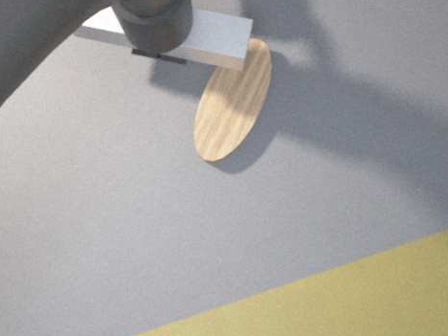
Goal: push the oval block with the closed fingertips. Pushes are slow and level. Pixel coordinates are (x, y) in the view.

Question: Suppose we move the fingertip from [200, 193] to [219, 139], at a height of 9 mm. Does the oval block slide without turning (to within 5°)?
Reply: Yes
